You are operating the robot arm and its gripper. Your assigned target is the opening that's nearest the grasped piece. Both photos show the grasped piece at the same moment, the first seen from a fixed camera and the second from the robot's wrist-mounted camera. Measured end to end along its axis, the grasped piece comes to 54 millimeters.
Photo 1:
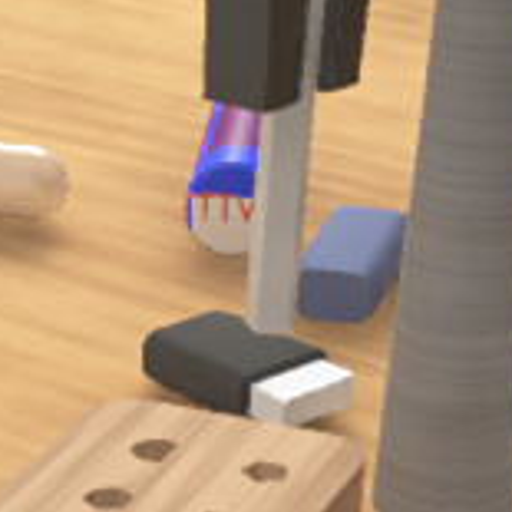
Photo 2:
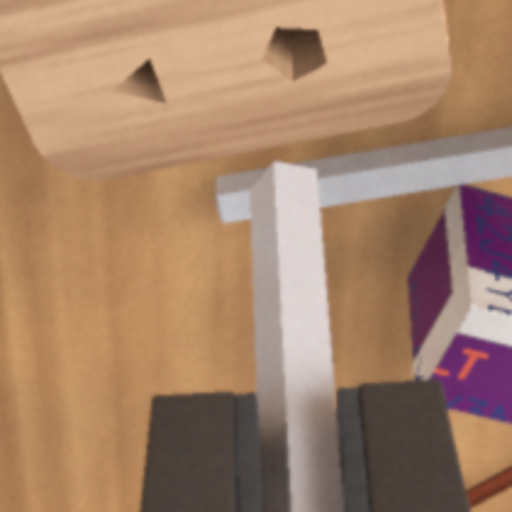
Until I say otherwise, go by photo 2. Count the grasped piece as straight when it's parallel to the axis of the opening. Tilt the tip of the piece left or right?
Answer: Right

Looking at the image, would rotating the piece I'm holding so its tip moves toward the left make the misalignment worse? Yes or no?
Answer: Yes

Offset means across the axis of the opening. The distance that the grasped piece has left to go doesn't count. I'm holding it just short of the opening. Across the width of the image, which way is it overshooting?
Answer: To the left.

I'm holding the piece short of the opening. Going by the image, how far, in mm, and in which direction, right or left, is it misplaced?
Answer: 0.7 mm, left

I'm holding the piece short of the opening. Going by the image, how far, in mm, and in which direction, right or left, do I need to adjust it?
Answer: 0.7 mm, right

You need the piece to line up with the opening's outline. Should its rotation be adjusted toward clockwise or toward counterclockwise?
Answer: It should be adjusted toward counterclockwise.

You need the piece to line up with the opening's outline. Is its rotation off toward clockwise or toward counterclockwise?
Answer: It's off toward clockwise.

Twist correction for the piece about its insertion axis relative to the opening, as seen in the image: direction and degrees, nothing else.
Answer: counterclockwise 12°
